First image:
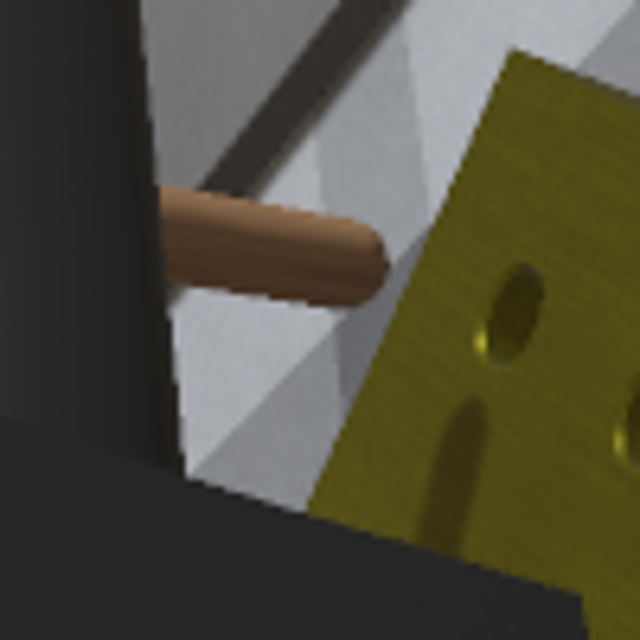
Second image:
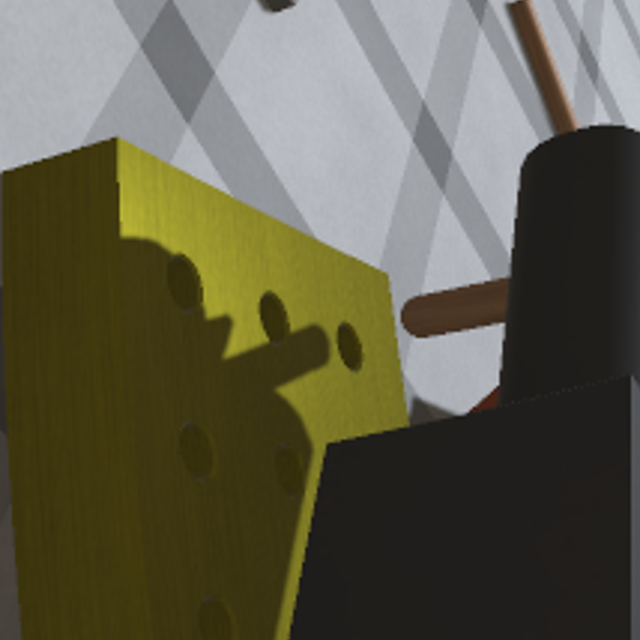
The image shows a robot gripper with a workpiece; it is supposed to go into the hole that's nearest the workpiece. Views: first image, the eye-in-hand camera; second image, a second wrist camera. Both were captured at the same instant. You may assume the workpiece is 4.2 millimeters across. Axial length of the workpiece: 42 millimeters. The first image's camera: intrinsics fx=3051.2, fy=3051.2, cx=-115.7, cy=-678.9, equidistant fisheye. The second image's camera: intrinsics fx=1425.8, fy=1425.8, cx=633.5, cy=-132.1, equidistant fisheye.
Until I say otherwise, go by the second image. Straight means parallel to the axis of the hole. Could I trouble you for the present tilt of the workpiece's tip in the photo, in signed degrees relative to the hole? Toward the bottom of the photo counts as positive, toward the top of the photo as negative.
-2°
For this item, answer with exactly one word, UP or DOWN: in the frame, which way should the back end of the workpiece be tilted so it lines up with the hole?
UP
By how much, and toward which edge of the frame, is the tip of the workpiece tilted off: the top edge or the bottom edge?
2° toward the top edge
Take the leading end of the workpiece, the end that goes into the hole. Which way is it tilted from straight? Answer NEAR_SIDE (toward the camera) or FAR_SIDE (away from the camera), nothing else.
FAR_SIDE
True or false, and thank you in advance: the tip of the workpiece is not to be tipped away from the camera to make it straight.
True
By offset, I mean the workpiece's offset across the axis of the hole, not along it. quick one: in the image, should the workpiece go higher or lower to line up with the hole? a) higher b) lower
b
